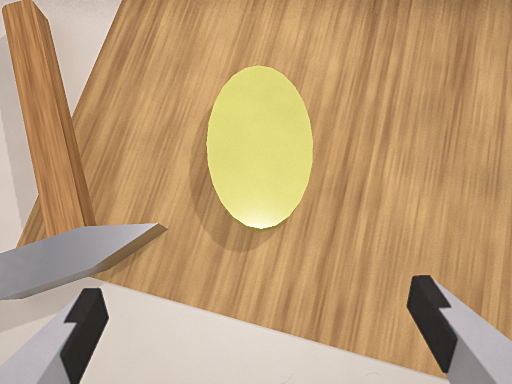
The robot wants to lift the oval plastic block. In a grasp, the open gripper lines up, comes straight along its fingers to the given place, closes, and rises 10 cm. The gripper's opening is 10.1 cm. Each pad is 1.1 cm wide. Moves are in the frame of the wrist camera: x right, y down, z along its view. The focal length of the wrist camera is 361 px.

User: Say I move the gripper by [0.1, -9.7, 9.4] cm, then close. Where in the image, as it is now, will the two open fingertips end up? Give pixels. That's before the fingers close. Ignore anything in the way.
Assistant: [173, 90] and [343, 84]

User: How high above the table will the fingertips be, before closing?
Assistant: 3.4 cm

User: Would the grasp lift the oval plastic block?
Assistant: No
